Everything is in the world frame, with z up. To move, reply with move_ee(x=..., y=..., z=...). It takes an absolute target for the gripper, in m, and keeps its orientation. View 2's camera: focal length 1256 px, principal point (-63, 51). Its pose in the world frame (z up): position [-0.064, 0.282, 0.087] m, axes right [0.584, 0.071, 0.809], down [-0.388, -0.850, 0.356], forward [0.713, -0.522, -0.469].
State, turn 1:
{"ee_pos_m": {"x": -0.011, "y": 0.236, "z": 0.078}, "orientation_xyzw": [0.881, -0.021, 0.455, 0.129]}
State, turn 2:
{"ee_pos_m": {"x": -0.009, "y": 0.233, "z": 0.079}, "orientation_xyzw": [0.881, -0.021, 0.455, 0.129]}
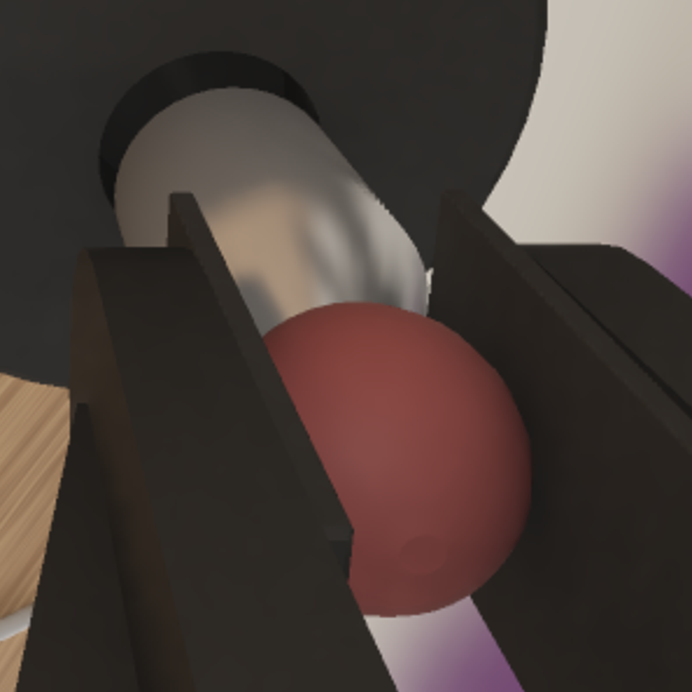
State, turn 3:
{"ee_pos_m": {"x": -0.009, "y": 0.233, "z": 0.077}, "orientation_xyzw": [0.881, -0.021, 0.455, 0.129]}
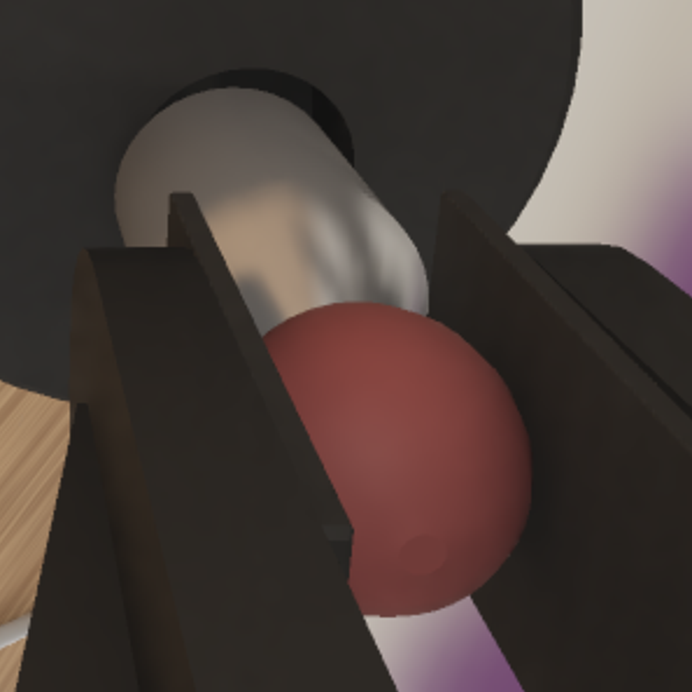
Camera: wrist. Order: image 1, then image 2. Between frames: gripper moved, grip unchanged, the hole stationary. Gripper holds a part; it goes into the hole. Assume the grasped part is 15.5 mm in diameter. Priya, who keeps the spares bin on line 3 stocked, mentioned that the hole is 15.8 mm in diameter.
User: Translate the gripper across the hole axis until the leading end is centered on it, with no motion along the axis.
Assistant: move_ee(x=-0.008, y=0.234, z=0.078)
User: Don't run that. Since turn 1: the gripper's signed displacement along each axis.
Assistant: {"x": 0.002, "y": -0.003, "z": -0.001}
